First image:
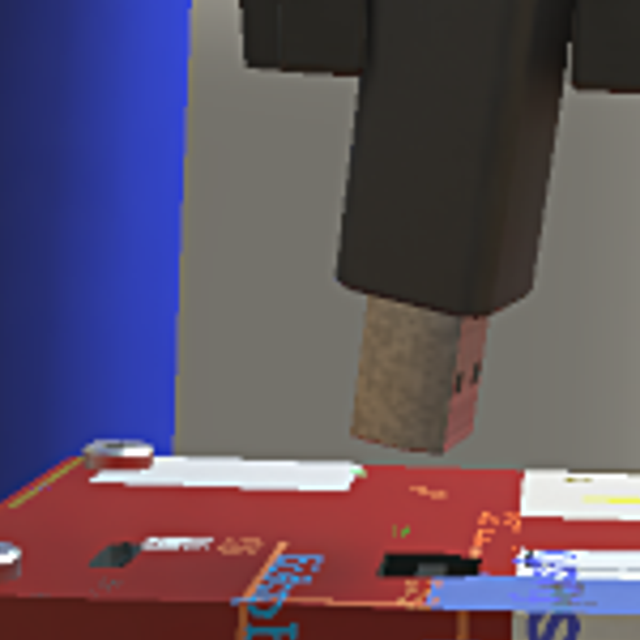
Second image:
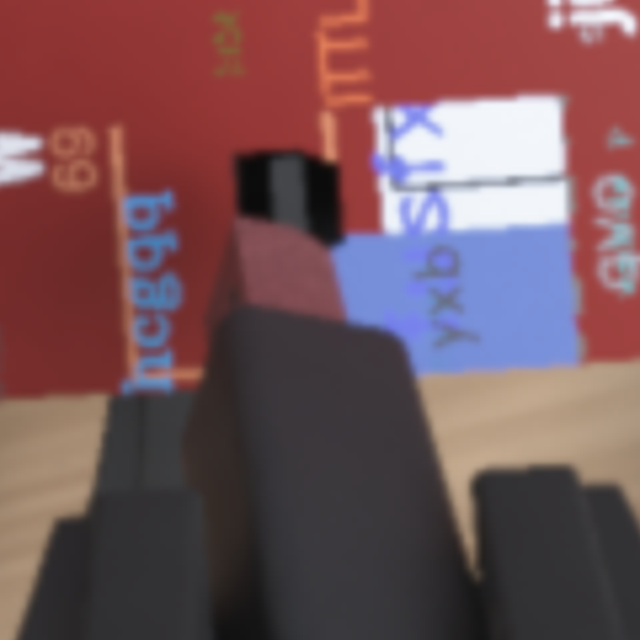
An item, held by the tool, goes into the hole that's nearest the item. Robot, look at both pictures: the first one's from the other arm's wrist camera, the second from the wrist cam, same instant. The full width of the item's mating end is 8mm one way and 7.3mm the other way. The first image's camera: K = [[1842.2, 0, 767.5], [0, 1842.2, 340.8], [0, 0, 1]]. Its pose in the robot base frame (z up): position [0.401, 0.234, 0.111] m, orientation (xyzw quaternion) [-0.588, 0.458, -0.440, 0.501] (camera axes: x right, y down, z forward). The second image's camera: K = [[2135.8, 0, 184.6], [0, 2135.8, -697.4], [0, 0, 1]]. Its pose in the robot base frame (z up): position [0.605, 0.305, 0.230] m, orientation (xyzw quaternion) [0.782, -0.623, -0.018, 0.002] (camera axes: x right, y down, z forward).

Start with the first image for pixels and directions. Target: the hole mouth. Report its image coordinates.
[430, 565]

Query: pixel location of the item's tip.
[414, 435]

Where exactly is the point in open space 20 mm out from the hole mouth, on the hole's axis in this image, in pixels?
[440, 315]

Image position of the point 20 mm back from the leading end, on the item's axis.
[448, 189]

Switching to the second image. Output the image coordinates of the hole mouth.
[289, 206]

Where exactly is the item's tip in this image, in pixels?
[269, 275]

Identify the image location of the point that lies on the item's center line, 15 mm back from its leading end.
[300, 428]

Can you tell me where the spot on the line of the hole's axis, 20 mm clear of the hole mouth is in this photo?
[296, 346]

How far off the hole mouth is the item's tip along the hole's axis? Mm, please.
10.4 mm

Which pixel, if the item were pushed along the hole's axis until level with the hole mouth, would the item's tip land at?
[267, 207]

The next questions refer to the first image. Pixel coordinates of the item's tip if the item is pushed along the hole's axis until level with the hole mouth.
[409, 564]

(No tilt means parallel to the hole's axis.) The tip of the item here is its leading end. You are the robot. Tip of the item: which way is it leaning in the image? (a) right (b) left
b

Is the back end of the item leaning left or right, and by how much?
Right, 5°

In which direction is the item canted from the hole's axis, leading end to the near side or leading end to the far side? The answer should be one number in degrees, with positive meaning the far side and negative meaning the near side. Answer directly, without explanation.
10

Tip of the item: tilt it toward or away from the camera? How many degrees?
Toward, 10°

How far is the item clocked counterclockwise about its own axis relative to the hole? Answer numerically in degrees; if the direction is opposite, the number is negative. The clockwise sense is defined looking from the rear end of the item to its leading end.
-19

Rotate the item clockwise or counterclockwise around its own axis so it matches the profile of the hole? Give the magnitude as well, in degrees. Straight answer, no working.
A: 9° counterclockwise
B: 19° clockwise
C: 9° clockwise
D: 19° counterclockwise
D
